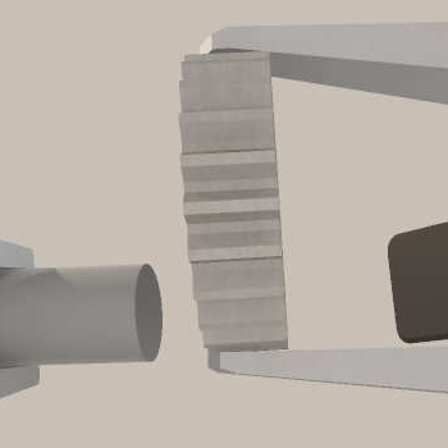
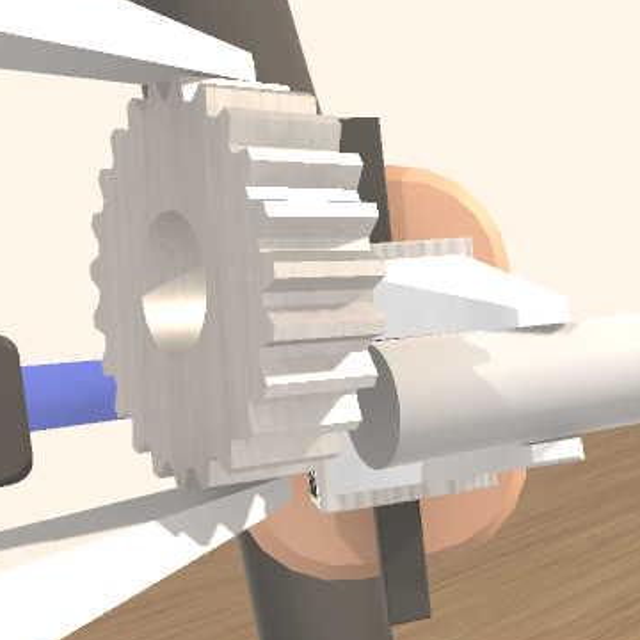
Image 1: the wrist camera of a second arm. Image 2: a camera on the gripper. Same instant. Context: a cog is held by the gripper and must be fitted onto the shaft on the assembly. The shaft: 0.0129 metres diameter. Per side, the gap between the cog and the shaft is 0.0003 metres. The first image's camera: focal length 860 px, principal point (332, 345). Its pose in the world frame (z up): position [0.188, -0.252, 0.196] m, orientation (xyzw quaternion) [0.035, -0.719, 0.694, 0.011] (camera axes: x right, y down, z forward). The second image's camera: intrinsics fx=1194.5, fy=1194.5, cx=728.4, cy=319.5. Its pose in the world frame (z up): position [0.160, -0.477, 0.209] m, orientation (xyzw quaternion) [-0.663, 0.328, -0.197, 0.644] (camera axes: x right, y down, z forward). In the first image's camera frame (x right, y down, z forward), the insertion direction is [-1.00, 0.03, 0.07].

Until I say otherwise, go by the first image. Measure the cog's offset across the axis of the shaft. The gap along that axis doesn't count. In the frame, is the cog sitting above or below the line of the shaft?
Above

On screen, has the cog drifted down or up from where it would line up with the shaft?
Up

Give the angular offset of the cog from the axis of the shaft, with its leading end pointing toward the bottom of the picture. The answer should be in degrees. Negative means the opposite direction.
1

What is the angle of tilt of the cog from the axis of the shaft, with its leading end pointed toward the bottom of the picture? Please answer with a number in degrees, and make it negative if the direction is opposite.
1

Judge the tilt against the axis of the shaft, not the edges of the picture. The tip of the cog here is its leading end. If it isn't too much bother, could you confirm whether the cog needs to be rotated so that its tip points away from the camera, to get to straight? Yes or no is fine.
Yes

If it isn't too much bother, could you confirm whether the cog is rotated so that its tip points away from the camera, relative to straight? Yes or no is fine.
No

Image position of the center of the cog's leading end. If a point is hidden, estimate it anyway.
(199, 208)

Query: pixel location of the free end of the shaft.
(149, 312)

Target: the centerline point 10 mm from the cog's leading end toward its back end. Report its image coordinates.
(277, 204)

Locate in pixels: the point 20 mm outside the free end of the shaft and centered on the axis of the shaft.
(301, 307)

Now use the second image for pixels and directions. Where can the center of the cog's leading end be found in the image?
(278, 281)

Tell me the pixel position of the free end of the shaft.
(370, 406)

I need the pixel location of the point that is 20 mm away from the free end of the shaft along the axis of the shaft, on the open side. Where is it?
(160, 436)

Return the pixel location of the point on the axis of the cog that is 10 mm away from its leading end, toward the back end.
(174, 284)

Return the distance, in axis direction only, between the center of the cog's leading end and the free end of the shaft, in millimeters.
7.5

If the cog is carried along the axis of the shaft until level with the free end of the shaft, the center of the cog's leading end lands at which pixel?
(351, 276)

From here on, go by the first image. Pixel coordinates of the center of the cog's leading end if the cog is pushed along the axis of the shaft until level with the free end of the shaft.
(142, 211)

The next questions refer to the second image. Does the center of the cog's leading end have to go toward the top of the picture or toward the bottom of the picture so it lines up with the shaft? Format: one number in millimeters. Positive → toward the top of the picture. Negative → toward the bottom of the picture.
-13.2

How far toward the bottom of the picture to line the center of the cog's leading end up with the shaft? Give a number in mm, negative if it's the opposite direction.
13.2
